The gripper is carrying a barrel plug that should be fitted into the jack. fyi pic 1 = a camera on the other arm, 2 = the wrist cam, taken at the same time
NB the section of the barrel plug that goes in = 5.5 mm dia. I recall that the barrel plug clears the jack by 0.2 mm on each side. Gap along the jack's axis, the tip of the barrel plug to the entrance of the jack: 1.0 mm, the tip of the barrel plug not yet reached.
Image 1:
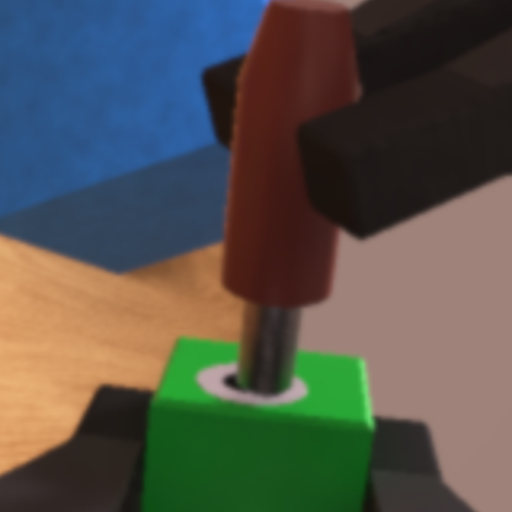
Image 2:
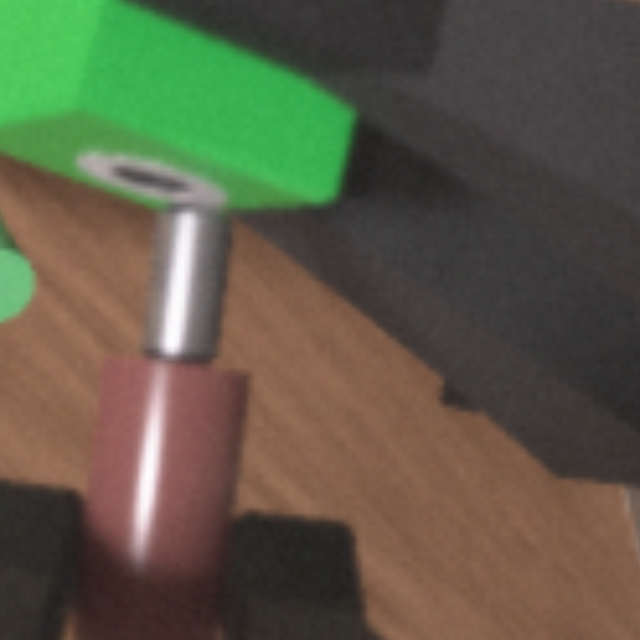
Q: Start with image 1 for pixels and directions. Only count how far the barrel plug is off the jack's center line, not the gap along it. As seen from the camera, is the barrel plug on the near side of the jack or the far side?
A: near
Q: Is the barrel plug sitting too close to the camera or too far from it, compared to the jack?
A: Too close
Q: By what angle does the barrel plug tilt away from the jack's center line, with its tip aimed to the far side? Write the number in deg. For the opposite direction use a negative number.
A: 8
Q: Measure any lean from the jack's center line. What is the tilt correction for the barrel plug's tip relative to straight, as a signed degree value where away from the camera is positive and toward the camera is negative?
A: -8°
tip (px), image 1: (263, 387)
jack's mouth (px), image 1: (251, 383)
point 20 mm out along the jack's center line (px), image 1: (274, 185)
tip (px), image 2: (196, 207)
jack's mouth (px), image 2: (152, 180)
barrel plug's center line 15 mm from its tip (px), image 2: (170, 422)
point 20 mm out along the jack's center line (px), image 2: (80, 461)
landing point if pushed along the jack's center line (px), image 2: (199, 194)
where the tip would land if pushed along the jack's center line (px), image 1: (262, 397)
